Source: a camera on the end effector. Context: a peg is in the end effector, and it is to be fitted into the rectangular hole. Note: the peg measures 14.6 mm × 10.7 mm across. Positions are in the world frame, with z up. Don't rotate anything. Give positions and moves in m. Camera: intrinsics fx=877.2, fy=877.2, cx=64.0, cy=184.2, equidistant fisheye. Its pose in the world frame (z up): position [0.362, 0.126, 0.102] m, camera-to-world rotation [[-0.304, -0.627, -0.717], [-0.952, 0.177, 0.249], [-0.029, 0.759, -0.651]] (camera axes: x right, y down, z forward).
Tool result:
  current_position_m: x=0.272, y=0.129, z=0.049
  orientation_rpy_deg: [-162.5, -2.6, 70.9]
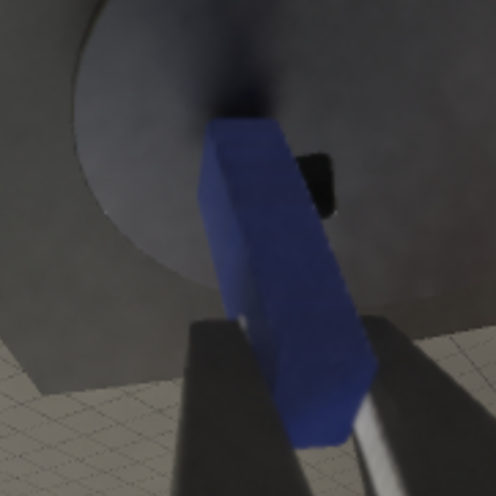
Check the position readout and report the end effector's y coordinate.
0.129 m
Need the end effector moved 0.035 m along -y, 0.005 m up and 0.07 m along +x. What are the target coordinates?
x=0.342, y=0.094, z=0.054
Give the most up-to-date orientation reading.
[-162.5, -2.6, 70.9]
